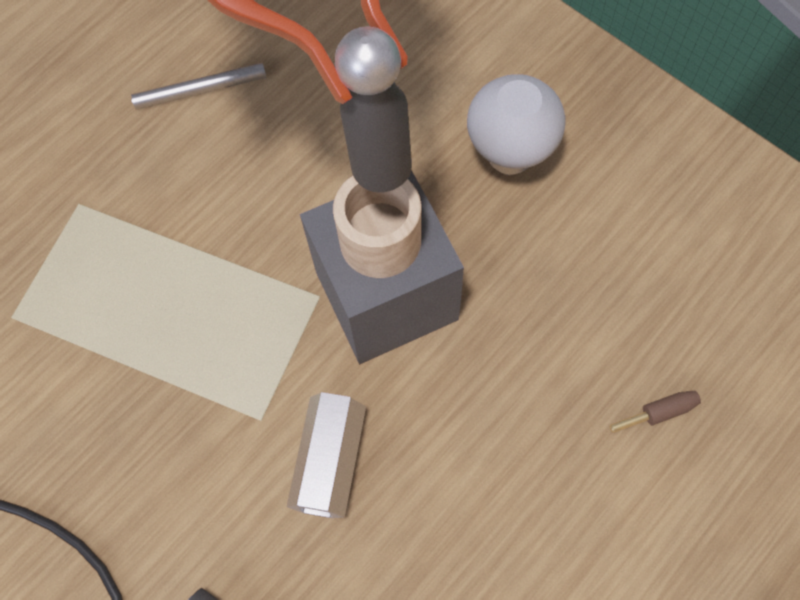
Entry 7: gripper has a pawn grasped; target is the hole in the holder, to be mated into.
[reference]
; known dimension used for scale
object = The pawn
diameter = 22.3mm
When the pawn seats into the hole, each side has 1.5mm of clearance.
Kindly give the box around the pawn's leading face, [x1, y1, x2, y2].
[352, 141, 410, 191]

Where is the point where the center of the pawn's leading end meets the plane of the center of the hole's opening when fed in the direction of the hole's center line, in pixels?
[384, 194]

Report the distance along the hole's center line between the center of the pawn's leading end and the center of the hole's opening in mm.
22.1 mm

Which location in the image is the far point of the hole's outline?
[374, 178]

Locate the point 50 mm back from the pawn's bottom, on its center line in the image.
[371, 85]

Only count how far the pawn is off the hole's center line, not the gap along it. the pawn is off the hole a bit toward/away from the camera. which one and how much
away, 5.0 mm

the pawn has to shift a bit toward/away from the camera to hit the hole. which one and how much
toward, 5.0 mm

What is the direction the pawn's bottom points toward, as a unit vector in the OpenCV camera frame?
[0.05, 0.37, 0.93]

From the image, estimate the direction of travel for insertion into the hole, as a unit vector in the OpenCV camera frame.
[0.03, 0.35, 0.94]

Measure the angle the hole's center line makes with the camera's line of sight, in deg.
27°

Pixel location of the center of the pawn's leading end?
[381, 166]

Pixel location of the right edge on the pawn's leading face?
[410, 163]

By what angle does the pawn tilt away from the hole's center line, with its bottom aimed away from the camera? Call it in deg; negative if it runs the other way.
-1

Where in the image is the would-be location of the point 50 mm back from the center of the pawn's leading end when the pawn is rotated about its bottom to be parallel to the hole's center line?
[374, 87]

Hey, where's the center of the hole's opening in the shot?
[376, 206]
